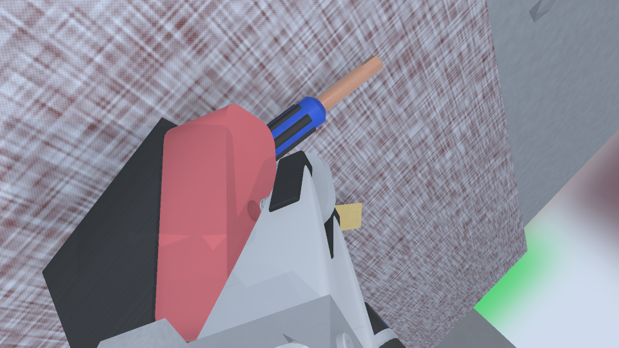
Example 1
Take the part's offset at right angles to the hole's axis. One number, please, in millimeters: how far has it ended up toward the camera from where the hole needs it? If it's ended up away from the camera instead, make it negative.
+2.8 mm
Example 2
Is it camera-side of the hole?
Yes.
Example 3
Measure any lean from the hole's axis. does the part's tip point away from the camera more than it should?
yes
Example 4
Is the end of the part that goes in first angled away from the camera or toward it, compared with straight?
away
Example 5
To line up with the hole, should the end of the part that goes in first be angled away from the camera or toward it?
toward
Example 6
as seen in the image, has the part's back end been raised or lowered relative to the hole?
it's been raised.
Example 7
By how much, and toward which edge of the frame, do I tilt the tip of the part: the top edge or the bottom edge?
7° toward the top edge
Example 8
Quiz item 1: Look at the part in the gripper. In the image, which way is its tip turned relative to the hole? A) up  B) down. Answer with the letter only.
B
